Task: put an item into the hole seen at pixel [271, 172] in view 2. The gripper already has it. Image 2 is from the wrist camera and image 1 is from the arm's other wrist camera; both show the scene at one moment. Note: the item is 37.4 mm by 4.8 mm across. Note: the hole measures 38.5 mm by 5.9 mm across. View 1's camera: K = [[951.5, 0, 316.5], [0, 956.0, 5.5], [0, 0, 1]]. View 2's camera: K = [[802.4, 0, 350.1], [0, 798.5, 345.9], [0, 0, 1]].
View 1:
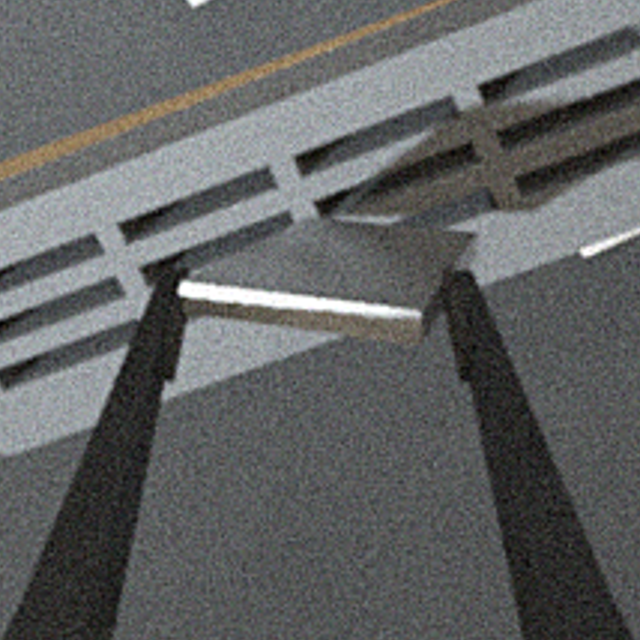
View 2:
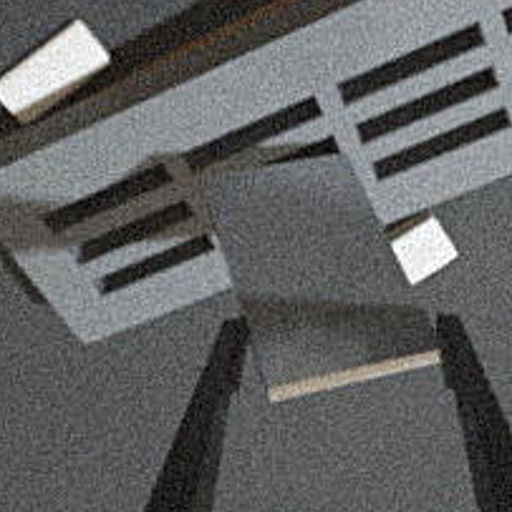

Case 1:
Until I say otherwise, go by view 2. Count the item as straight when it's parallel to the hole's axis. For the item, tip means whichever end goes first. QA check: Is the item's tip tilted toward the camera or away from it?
The tip is tilted 14° toward the camera.

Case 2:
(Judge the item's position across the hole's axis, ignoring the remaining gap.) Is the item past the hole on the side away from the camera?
No

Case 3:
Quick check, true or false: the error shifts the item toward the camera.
True

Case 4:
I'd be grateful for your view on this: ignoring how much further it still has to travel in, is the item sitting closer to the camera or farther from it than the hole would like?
closer

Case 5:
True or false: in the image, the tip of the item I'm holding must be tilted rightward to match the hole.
True

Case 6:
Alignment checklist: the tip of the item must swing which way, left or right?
right

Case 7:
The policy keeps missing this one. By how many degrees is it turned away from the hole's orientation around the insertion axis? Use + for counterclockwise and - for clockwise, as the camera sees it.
-23°
